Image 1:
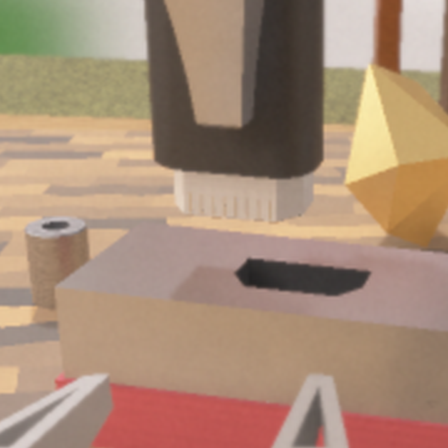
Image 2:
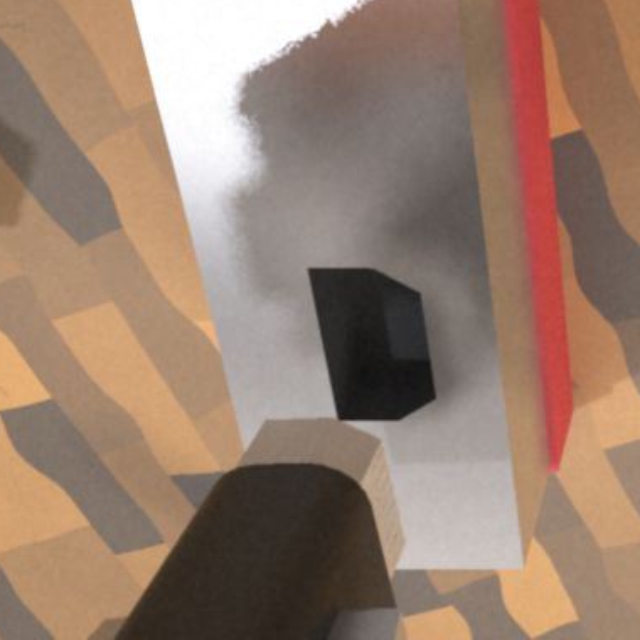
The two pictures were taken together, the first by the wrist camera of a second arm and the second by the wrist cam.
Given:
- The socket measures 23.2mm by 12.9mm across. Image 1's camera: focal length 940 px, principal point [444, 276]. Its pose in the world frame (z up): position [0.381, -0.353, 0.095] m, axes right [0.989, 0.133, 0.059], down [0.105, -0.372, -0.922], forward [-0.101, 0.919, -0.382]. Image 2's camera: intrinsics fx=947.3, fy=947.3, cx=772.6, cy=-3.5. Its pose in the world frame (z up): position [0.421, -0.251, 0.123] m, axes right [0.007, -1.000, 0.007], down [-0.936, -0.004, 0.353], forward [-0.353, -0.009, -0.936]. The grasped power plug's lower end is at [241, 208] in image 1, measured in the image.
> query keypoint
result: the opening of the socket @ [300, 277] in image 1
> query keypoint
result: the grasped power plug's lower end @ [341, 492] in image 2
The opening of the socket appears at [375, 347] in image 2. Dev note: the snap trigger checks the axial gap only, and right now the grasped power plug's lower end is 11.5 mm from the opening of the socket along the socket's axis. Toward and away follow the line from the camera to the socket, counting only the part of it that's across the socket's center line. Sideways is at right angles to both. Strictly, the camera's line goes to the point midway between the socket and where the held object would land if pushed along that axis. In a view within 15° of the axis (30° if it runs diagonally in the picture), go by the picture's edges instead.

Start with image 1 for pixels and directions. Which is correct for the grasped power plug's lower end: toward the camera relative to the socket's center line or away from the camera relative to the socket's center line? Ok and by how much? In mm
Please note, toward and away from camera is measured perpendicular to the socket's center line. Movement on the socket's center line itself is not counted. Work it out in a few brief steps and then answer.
Image 1: tip at [241, 208], socket at [300, 277]
Image 2: tip at [341, 492], socket at [375, 347]
Let g be the gap along the axis, d the offset away from image 1's camera, and s the offset to the right in image 1
s ≈ -10.0 mm
In image 1 it looks 12.1 mm out along the axis: 0.92 g + 0.39 d + 0.01 s = 12.1
In image 2 it looks 4.6 mm across the axis (right is positive): -0.67 d - 0.74 s = 4.6
Solving: g = 11.5 mm, d = 4.2 mm
Final answer: Away, 4.2 mm
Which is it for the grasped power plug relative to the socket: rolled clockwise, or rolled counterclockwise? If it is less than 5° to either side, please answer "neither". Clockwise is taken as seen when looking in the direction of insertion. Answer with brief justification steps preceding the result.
Across its tip, its midline runs from [177, 202] to [305, 213]
Matched to the socket, that would run from [178, 201] to [304, 214]
So it's rolled about 2° counterclockwise
Final answer: neither
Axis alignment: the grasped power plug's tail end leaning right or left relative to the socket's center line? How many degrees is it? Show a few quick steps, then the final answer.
Tip at [241, 208]
10 mm back along its center line: [239, 152]
If it were straight, that would be at [239, 152]
The difference has a component of 0.0 px right
At about 6.03 px/mm, that's 0.0 / 6.03 = 0.0 mm
Its tail end leans asin(0.0 / 10) = 0° that way
Final answer: 0°
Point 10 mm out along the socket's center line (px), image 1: [300, 224]
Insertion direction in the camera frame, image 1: [-0.06, 0.92, 0.38]
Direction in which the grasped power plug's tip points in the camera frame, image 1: [-0.06, 0.92, 0.38]
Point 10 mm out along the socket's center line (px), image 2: [341, 409]
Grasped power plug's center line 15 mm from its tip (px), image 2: [279, 618]
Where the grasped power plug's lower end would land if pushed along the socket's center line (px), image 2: [379, 416]
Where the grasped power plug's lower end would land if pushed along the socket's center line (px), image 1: [242, 269]
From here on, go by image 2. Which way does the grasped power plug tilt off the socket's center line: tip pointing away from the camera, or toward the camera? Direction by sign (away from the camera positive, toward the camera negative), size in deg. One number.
0
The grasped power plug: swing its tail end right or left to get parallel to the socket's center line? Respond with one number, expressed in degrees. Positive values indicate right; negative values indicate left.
0
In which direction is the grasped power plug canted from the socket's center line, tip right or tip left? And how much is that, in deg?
0°
